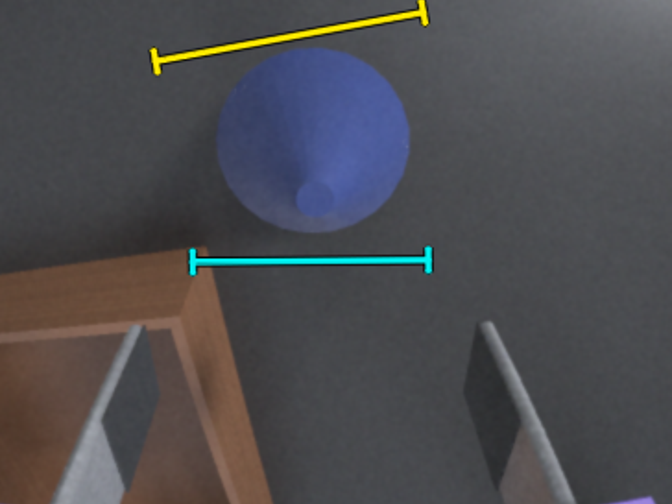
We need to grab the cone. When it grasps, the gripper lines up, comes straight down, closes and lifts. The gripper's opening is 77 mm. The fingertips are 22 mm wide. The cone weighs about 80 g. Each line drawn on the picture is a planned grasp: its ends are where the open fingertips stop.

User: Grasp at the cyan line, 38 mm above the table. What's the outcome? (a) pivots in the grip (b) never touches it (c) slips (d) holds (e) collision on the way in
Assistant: b
